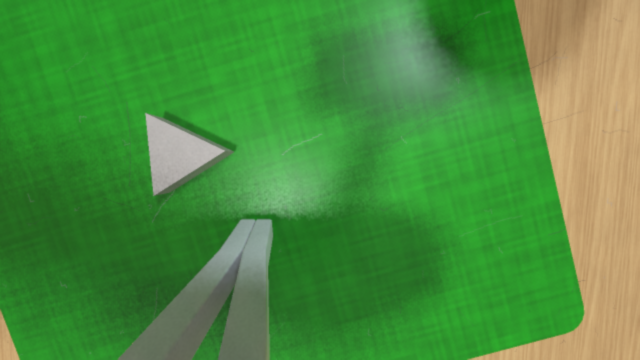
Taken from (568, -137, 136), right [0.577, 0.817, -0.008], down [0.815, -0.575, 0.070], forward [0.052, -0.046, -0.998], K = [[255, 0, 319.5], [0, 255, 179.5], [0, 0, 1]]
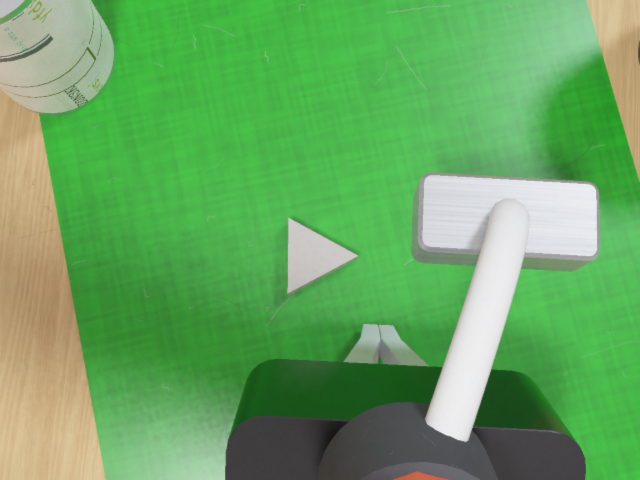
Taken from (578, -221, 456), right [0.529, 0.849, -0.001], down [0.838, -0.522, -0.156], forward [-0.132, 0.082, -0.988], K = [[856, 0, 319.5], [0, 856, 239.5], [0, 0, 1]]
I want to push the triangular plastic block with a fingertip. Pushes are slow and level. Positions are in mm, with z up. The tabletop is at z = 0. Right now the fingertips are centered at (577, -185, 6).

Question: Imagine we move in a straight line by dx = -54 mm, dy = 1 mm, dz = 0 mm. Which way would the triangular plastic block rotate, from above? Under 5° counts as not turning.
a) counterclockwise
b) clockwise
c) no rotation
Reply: a

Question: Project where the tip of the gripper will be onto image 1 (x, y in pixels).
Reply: (195, 141)

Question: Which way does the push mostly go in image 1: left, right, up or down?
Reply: up
